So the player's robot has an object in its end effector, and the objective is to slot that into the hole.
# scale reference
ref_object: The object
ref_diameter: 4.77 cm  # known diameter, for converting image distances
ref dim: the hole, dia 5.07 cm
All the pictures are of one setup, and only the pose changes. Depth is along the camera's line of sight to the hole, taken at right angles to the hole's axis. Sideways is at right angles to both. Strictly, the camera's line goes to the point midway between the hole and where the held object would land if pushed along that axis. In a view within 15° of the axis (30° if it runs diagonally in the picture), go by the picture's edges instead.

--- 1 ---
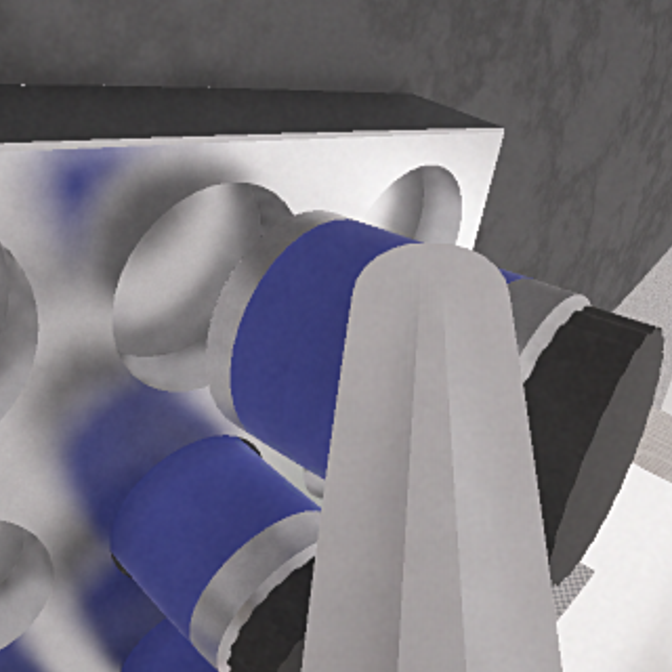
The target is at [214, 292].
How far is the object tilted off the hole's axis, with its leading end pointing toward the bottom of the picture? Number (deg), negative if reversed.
7
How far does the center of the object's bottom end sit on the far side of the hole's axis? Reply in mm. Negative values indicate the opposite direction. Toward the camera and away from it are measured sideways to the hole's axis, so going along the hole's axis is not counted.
2.5
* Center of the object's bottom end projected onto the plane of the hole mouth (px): [233, 280]

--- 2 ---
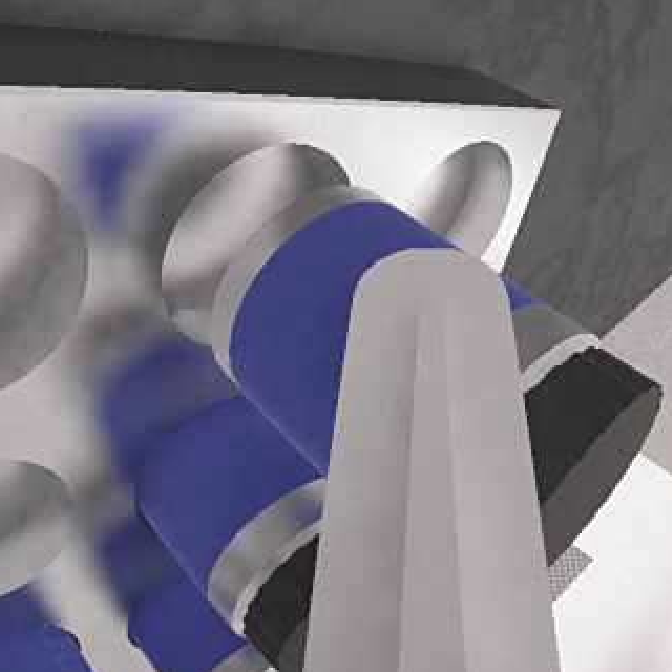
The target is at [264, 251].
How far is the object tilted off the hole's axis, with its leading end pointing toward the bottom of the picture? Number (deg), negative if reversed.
0
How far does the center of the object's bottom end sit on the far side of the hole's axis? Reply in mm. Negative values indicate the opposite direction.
0.0
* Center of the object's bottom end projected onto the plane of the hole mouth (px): [264, 251]

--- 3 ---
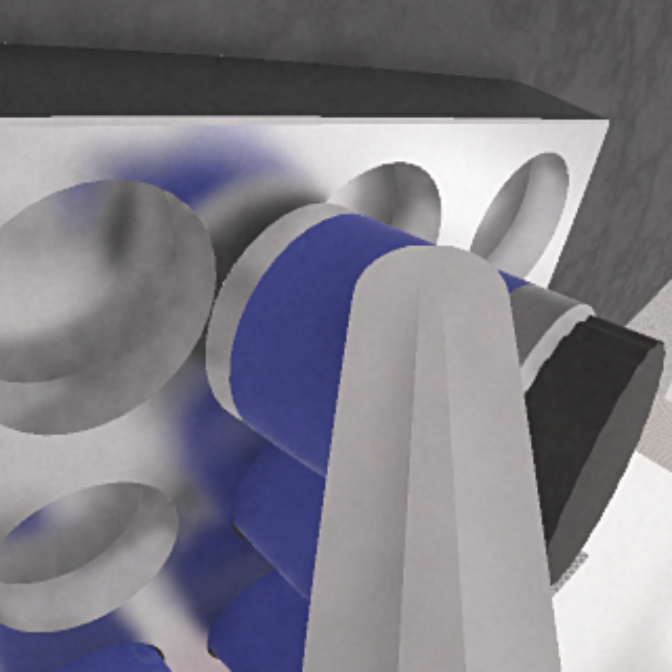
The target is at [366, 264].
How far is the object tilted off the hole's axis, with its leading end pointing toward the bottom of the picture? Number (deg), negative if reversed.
9
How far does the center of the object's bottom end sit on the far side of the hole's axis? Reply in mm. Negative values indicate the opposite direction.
-16.7
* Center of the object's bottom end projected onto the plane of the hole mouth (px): [279, 302]

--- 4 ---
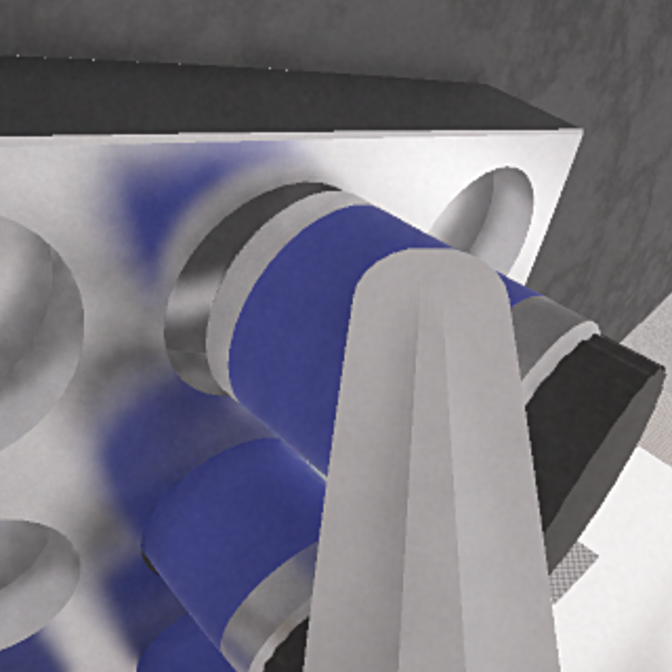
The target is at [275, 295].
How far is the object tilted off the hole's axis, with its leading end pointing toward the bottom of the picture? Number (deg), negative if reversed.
5
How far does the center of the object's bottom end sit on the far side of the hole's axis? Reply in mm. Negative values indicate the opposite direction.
2.0
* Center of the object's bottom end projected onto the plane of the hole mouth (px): [288, 289]

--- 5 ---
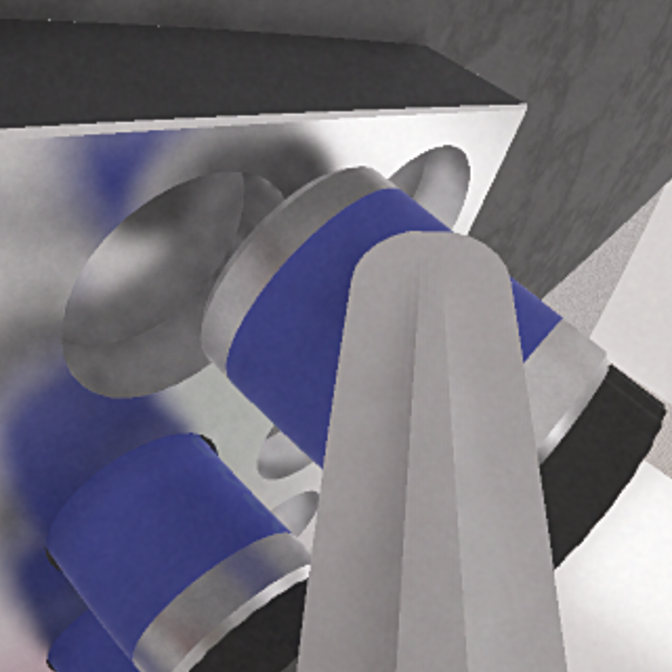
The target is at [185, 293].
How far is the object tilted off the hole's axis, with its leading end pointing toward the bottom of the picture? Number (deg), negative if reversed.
0
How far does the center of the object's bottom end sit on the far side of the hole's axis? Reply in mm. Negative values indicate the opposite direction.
10.1
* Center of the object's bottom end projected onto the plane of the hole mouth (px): [272, 246]

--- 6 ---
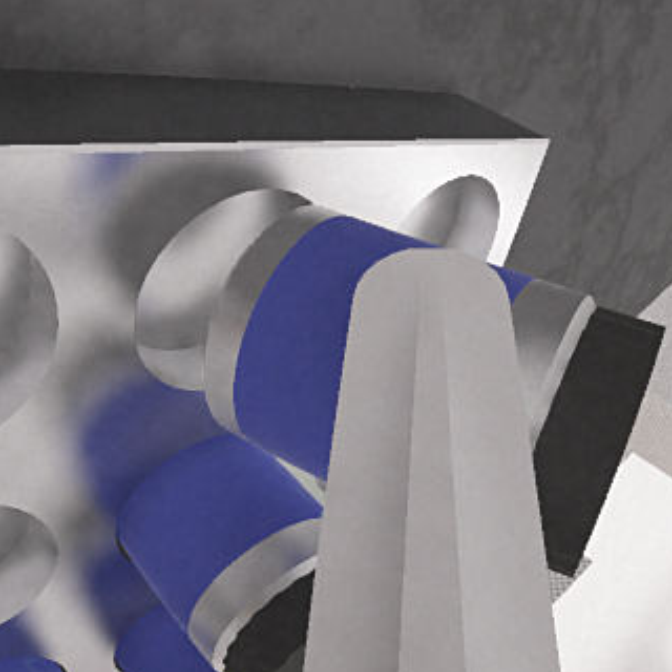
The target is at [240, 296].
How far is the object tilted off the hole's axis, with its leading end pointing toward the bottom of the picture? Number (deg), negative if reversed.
17
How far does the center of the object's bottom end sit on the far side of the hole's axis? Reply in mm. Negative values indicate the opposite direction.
-4.2
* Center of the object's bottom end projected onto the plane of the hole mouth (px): [236, 281]

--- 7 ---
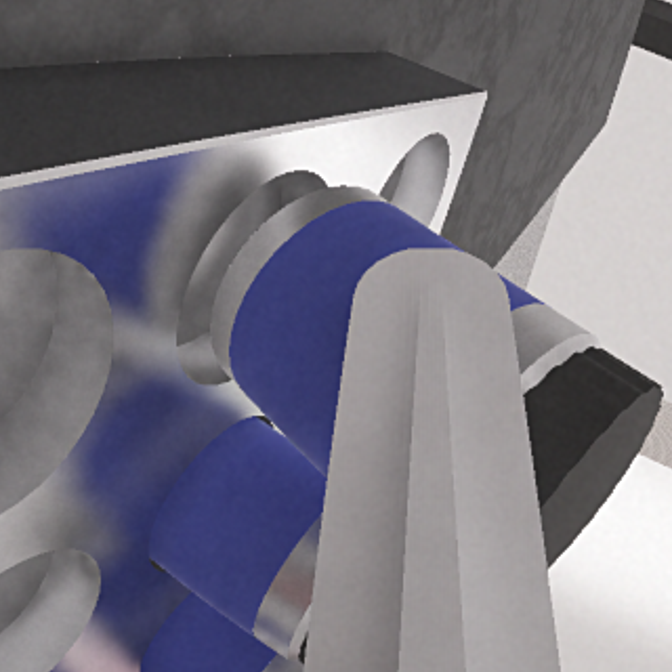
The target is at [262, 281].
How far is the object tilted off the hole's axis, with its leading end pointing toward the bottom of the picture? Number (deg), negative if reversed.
-9
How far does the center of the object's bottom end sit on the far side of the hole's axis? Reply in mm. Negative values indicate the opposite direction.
0.2
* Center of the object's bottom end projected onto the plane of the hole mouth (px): [271, 266]

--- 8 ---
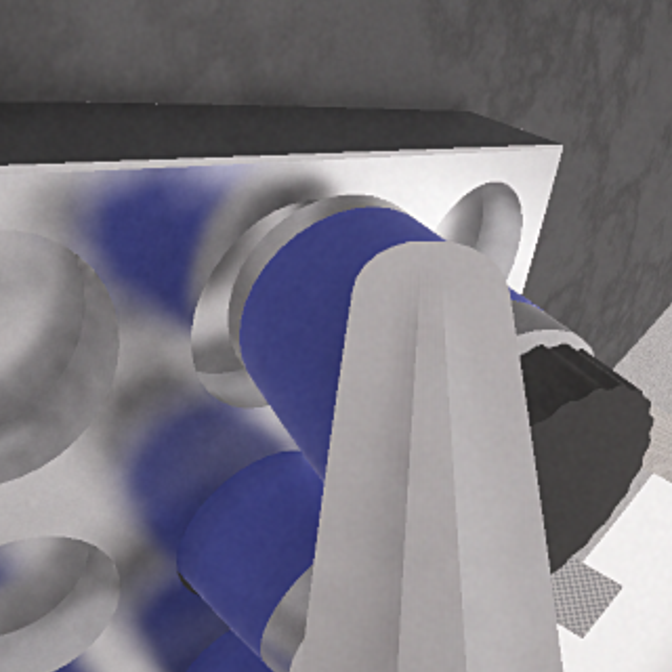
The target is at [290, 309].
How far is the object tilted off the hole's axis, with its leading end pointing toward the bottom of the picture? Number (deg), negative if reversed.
-10
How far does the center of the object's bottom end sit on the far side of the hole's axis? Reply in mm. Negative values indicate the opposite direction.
0.6
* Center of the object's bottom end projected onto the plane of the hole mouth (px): [311, 281]
